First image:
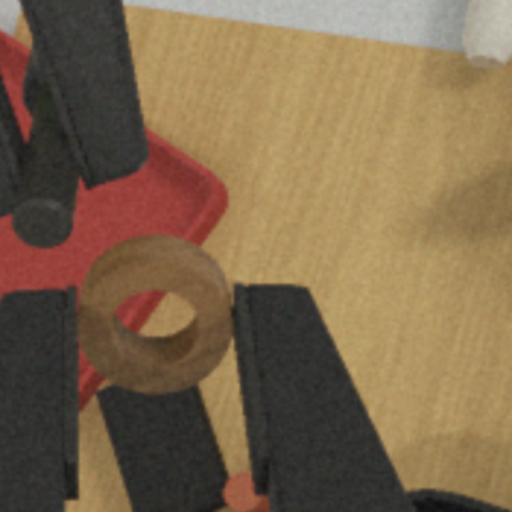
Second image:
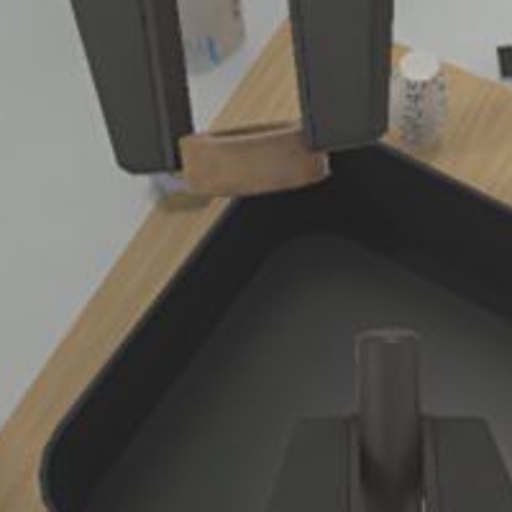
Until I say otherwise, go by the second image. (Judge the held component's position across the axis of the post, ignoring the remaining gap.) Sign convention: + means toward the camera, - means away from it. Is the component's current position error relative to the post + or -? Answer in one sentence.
The error is -.
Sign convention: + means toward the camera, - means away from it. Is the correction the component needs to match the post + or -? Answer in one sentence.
The correction is +.
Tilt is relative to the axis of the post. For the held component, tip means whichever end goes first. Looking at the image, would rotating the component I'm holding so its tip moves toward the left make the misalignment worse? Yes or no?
No
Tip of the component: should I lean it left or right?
Left.
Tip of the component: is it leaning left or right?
Right.
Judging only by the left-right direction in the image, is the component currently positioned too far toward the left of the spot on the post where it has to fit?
Yes
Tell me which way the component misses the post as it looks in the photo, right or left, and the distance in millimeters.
Left, 12.9 millimeters
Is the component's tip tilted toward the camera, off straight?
No.
